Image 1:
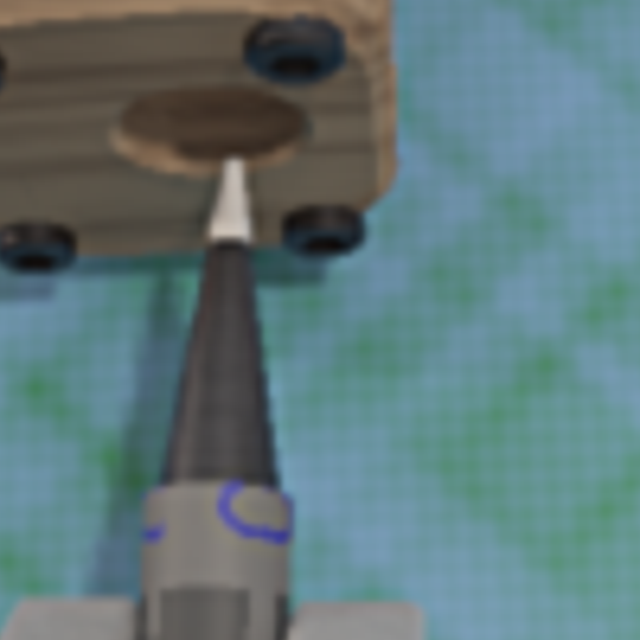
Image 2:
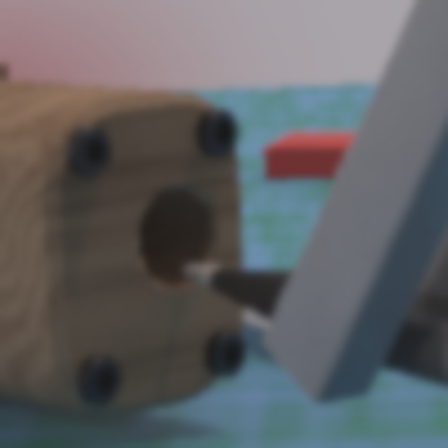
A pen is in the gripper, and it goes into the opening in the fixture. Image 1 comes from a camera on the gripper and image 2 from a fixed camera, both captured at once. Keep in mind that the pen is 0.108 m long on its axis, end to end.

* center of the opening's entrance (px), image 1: (211, 132)
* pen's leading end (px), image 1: (233, 162)
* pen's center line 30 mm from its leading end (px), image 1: (215, 613)
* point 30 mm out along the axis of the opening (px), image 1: (215, 586)
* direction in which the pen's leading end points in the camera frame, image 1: [0.01, -0.99, 0.15]
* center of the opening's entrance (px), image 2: (178, 237)
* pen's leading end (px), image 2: (187, 271)
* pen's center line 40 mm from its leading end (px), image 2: (413, 333)
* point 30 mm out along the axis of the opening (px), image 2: (356, 258)
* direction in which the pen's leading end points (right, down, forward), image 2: [-0.60, -0.22, 0.77]
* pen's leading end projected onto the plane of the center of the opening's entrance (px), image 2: (186, 271)
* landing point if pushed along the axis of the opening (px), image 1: (233, 159)
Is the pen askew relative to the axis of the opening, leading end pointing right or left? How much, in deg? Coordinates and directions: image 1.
right, 3°
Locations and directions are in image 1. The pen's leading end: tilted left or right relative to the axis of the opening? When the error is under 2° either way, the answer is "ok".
right
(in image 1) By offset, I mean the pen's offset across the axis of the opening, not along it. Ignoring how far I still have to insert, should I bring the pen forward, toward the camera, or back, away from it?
I should bring it forward.
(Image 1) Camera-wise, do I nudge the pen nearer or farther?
nearer
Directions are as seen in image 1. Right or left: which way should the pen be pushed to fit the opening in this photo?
It should be pushed to the left.
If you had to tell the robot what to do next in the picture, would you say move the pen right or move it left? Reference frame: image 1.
I'd say move it left.
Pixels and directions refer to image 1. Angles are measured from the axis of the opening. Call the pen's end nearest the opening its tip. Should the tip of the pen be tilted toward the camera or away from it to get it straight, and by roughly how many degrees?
Away from the camera, 5°
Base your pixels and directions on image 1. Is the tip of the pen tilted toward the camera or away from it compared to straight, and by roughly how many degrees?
Toward the camera, 5°
